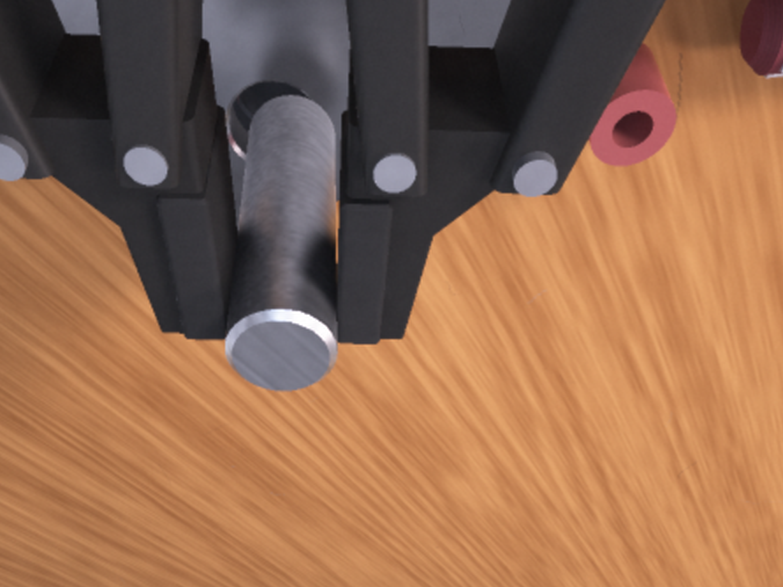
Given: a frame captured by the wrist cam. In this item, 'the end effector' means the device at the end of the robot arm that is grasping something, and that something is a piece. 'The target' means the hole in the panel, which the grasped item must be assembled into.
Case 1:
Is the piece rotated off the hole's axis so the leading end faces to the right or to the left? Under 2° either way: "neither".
neither

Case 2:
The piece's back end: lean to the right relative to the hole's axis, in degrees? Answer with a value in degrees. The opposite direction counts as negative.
0.9

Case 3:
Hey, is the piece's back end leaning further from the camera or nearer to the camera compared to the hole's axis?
Nearer

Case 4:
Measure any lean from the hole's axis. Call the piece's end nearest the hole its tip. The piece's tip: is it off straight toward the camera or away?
Away, by 3.2°.

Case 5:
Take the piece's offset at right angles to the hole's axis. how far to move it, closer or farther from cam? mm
farther, 4 mm

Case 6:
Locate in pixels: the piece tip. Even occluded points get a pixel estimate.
(292, 134)

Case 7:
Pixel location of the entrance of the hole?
(274, 128)

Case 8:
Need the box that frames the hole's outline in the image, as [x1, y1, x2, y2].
[229, 83, 320, 168]

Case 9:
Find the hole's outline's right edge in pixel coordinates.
(319, 134)

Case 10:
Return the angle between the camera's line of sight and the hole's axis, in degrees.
32.4°

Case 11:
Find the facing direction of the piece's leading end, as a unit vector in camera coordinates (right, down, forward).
[-0.01, -0.81, 0.59]

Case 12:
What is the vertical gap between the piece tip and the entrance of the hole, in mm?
8 mm

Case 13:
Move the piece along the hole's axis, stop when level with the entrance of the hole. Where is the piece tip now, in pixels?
(294, 110)

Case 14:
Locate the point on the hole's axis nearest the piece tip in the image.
(271, 152)
